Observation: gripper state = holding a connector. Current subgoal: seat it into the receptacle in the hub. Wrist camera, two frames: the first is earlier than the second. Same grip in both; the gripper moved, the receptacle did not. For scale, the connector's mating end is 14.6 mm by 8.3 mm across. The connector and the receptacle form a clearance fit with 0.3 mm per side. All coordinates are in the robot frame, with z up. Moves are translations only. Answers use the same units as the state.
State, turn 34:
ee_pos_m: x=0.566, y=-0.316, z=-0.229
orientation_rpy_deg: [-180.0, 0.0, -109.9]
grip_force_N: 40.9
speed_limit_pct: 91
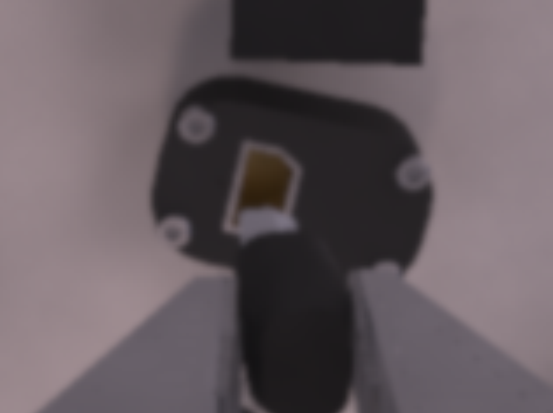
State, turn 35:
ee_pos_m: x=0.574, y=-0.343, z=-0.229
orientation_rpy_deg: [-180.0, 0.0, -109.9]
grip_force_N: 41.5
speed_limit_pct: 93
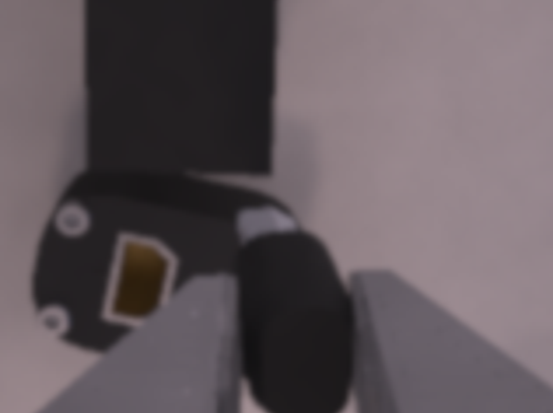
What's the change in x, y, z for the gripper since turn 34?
x=0.008, y=-0.027, z=0.000
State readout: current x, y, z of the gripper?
x=0.574, y=-0.343, z=-0.229
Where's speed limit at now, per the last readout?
93%
